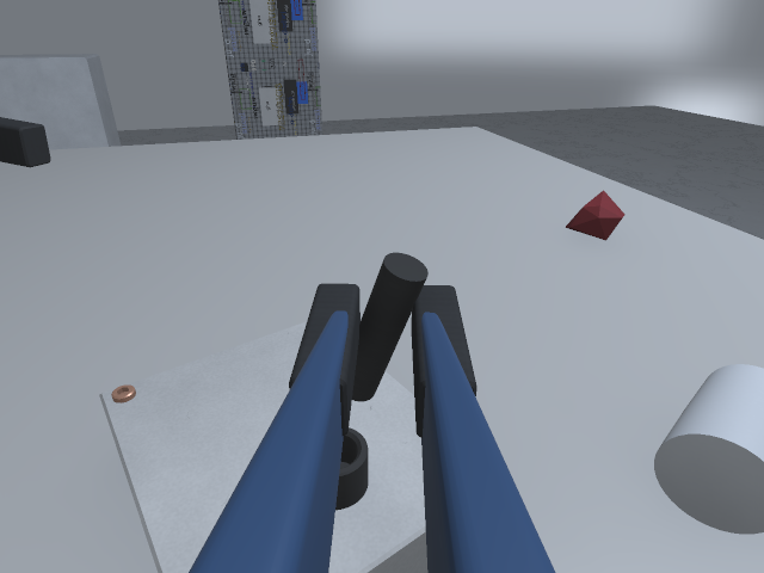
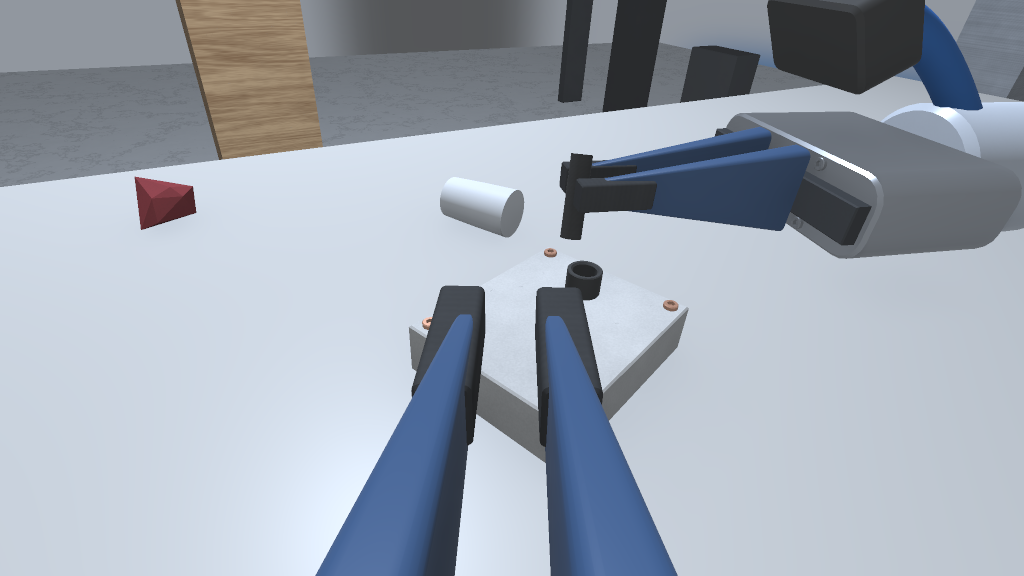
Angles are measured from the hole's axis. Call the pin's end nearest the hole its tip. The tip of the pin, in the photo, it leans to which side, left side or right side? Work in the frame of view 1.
left
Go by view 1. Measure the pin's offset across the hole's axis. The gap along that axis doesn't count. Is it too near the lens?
No
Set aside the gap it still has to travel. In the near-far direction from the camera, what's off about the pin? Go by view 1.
It's too far from the camera.
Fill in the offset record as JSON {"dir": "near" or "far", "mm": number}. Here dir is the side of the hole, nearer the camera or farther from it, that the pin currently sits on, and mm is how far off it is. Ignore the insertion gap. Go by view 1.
{"dir": "far", "mm": 5.5}
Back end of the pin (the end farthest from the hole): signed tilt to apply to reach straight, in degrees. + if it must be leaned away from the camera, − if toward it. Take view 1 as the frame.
10°
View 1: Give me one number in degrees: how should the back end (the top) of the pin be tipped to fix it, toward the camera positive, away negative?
-10°
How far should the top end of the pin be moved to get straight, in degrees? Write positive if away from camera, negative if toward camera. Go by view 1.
+10°
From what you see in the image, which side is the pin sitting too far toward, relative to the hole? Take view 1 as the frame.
The right
